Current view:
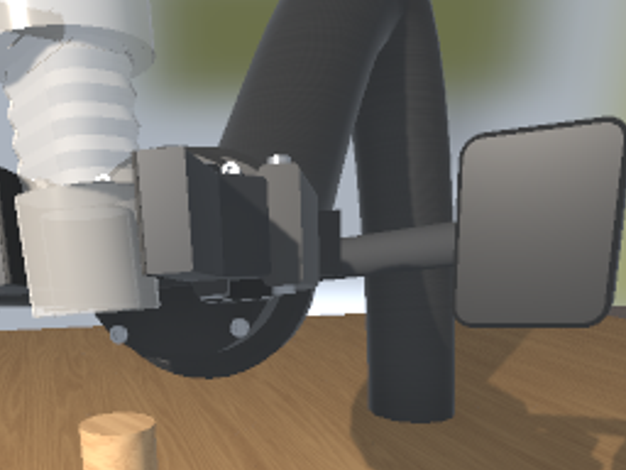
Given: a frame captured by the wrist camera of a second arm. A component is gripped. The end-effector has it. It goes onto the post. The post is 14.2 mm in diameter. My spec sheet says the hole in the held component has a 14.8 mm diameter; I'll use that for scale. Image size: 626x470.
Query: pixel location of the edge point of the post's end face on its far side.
[116, 412]
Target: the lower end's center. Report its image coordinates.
[97, 313]
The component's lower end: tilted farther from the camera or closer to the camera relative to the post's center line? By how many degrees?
closer, 8°
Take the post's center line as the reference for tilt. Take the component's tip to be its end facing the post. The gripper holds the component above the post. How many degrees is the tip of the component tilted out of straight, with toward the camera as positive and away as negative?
+8°
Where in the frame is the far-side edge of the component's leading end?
[98, 313]
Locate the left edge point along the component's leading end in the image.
[33, 318]
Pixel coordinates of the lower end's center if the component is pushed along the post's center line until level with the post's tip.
[107, 424]
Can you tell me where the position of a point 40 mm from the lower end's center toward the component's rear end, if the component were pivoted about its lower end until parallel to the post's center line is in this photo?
[75, 48]
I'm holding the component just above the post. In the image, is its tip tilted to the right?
Yes
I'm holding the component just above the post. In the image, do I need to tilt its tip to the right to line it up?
No
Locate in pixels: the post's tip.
[117, 423]
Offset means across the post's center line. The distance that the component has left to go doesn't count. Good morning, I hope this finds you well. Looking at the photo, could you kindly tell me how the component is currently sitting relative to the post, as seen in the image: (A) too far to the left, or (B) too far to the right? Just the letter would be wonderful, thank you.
A
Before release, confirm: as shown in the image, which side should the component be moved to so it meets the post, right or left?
Right
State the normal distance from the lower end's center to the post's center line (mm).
2.0 mm
